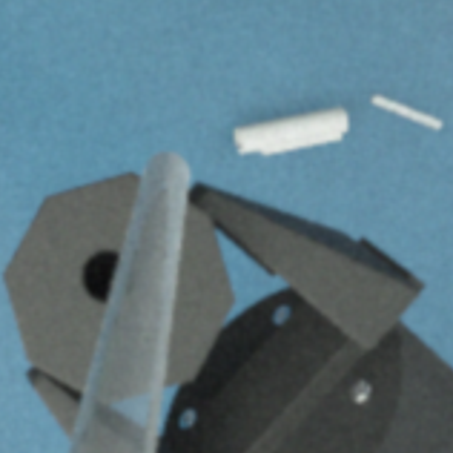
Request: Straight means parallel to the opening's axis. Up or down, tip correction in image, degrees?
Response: Down 17.9°
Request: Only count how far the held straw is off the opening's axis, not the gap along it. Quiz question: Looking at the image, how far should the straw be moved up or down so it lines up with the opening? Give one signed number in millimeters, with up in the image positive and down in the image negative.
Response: -20.5 mm
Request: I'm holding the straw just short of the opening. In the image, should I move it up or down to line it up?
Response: down
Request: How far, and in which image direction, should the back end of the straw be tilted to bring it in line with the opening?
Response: 6.2° to the right
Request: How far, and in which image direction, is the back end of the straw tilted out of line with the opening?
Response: 6.2° to the left
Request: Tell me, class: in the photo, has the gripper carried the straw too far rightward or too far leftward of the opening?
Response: It has carried it too far rightward.
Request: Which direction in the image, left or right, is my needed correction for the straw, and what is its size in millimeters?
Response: Left, 11.6 mm
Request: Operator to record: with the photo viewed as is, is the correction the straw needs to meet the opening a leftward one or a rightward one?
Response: Leftward
